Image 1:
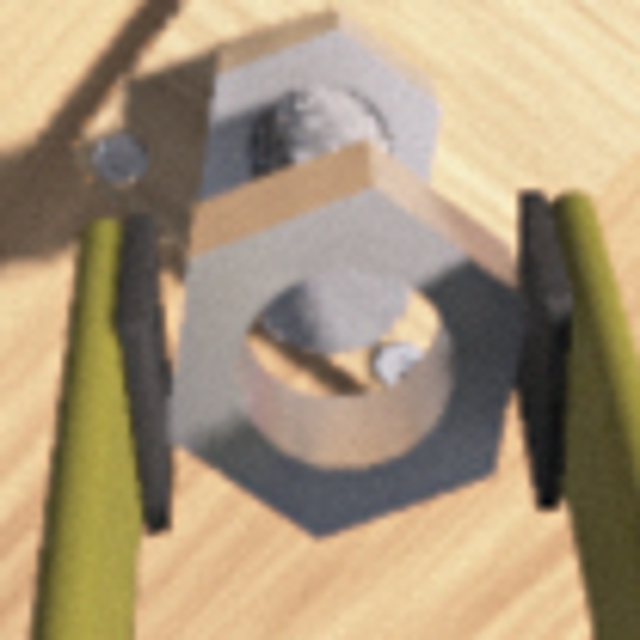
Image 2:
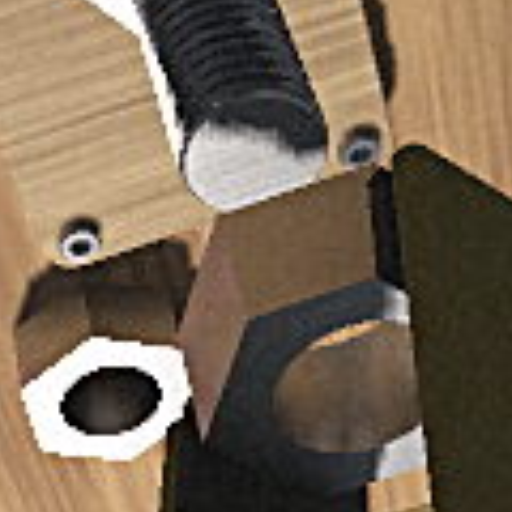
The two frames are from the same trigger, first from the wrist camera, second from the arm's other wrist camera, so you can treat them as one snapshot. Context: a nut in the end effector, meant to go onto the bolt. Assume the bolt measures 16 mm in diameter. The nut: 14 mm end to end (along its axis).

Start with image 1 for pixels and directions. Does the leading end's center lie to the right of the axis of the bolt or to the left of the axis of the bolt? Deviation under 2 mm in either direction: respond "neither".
neither
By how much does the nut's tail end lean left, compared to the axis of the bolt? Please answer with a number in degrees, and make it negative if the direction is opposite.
+0.1
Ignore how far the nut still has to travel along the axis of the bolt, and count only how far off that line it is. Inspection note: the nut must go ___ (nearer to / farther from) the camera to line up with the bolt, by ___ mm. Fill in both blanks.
Farther from, 4 mm
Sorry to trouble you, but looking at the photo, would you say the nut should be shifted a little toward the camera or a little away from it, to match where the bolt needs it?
away
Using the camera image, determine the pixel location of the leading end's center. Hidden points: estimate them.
(340, 307)
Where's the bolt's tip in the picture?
(332, 280)
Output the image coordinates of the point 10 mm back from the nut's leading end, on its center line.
(344, 353)
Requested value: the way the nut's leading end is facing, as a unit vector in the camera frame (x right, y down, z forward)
[0.05, -0.28, 0.96]
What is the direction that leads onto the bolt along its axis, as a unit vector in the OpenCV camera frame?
[0.04, -0.28, 0.96]
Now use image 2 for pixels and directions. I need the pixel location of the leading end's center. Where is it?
(326, 284)
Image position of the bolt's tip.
(256, 157)
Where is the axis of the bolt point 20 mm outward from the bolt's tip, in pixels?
(302, 291)
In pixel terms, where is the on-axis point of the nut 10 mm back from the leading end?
(353, 359)
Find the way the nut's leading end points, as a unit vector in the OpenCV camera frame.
[-0.20, -0.63, 0.75]
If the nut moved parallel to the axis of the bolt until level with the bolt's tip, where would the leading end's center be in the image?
(285, 171)
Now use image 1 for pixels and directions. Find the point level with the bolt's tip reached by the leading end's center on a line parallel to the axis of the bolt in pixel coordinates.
(333, 241)
